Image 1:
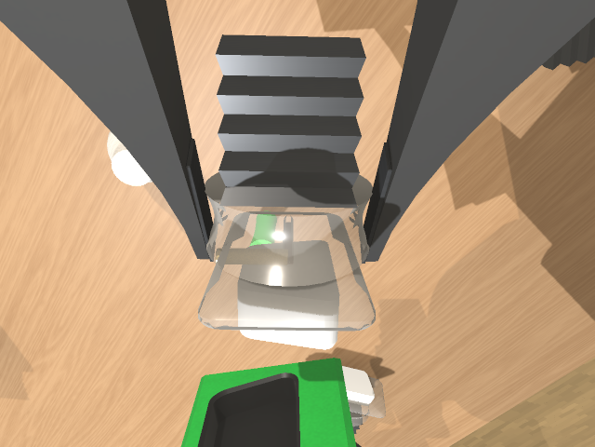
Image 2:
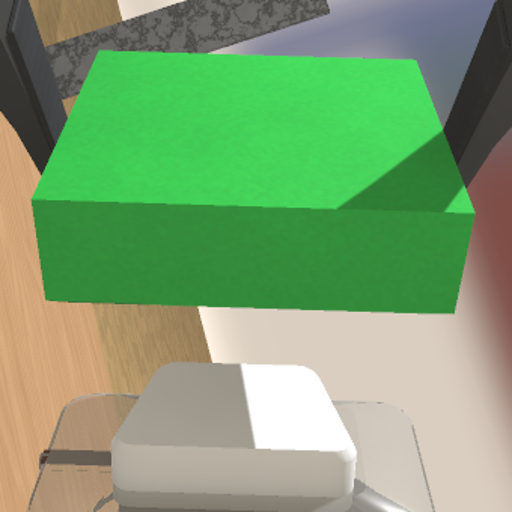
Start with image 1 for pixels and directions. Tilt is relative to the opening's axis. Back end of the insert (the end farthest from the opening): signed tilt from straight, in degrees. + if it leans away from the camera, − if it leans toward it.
-2°
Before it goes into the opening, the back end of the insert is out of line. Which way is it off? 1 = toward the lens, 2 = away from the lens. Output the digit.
1
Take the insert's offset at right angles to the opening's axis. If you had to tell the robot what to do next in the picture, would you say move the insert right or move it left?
I'd say move it left.
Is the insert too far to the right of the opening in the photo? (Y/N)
Y
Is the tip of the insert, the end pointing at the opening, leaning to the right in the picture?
No
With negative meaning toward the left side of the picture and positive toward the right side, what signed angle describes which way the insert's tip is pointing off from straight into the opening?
-9°
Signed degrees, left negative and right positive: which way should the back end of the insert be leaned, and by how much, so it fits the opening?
-9°
